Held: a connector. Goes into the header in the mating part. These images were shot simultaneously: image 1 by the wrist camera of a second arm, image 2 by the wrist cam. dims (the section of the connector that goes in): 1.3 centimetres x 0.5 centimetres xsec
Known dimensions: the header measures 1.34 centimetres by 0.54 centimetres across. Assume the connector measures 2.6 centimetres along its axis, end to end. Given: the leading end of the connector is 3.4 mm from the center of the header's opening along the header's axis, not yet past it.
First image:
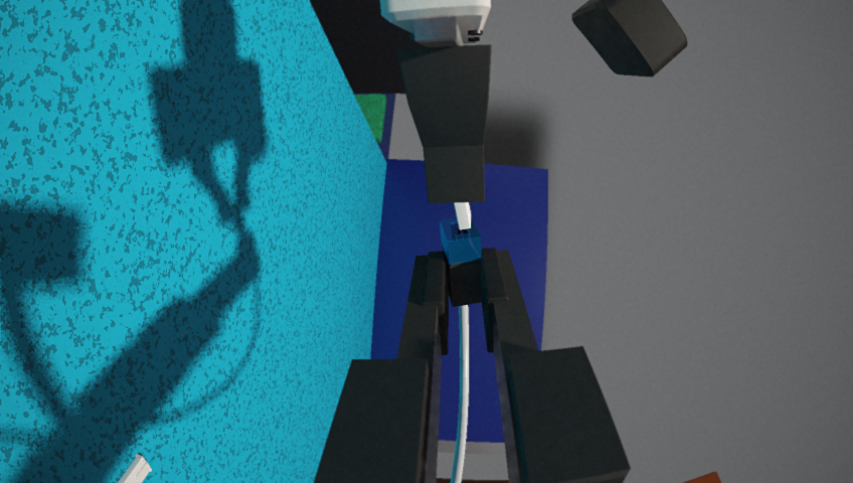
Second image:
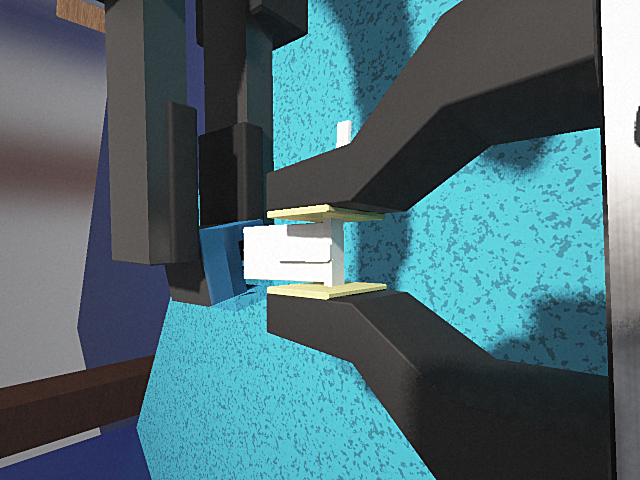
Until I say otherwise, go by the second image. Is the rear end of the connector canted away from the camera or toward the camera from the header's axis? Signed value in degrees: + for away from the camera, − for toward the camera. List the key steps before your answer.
If it were straight, the connector would be seen about 39° from end-on
It's seen about 46° from end-on
Its rear end leans 46 - 39 = 7° away from the camera, so its leading end points toward the camera
Answer: 7
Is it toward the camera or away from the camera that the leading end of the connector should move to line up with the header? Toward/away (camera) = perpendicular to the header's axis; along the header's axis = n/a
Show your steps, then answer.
The second image: leading end at (249, 253), header at (250, 263)
The first image: leading end at (465, 222), header at (459, 227)
Let g be the gap along the axis, d the offset away from the second image's camera, and s the offset downward in the second image
s ≈ -2.8 mm
In the second image it looks -0.2 mm out along the axis: 0.63 g + 0.78 d + 0.02 s = -0.2
In the first image it looks 1.8 mm out along the axis: 0.91 g + 0.03 d + 0.42 s = 1.8
Solving: g = 3.4 mm, d = -2.9 mm
Answer: away
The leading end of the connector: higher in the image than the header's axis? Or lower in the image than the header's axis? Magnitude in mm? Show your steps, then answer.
Leading end at (249, 253), header at (250, 263)
Gap along the axis ≈ 3.4 mm
Pushed straight in, it lands at (241, 253)
Its miss has a component of 10.4 px up in the image
Scale that way ≈ 3.76 px/mm
Offset = 10.4 / 3.76 = 2.8 mm
Answer: higher, 2.8 mm
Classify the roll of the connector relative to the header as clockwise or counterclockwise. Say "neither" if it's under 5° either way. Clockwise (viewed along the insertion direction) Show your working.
Across its leading end, its midline runs from (249, 227) to (250, 278)
Matched to the header, that would run from (245, 228) to (253, 277)
So it's rolled about 13° clockwise
Answer: clockwise
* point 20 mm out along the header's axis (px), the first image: (456, 184)
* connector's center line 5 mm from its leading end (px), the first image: (463, 212)
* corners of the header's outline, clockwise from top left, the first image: (450, 222), (462, 220), (468, 233), (455, 234)
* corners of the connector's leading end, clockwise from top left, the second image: (242, 227), (256, 228), (256, 277), (242, 279)
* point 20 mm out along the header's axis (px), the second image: (305, 264)
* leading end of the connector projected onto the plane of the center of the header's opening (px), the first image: (465, 230)
